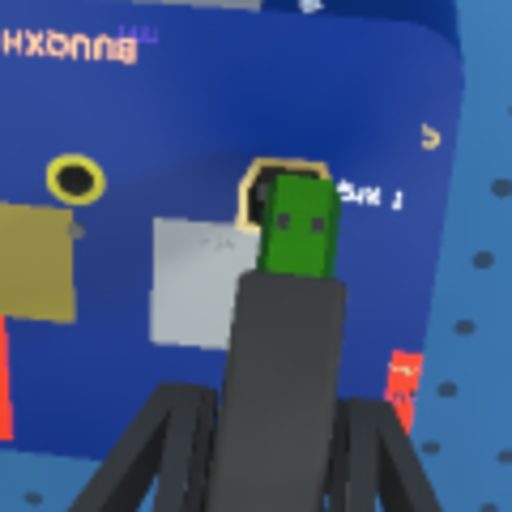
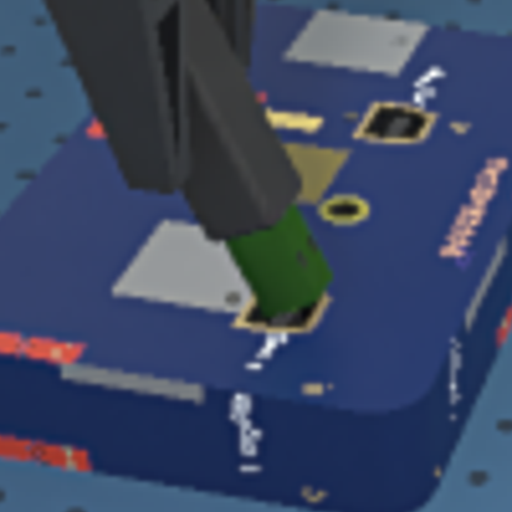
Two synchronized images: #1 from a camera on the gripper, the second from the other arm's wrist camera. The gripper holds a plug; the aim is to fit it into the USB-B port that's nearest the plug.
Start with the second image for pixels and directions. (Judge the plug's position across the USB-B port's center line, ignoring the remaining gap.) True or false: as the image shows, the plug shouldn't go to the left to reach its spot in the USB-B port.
False
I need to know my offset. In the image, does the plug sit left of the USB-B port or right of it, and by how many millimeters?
Right of it, 2.3 mm
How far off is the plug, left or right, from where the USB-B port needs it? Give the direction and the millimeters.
2.3 mm right
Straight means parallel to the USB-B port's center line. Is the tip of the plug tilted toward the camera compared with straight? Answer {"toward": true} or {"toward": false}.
{"toward": true}
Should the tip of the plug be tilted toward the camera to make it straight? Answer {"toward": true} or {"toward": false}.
{"toward": false}
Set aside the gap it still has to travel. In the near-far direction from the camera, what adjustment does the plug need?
Move it farther from the camera.
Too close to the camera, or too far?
Too close.
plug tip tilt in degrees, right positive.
22
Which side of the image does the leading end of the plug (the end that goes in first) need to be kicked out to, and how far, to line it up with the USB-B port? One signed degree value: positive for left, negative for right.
22°
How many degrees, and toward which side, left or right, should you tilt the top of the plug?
22 degrees, right
